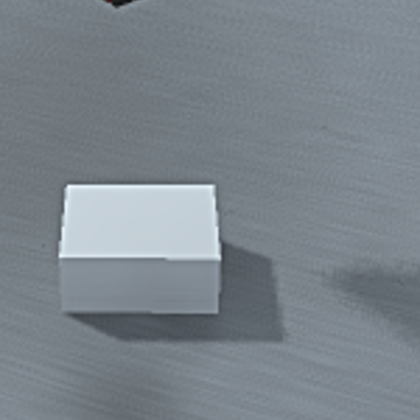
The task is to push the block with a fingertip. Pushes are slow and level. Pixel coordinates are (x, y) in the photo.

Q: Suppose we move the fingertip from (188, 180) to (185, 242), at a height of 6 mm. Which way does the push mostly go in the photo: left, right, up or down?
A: down

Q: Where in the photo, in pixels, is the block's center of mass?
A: (139, 246)

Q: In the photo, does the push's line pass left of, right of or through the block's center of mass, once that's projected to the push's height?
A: Right of it

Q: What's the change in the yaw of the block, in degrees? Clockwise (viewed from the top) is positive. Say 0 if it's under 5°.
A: 28
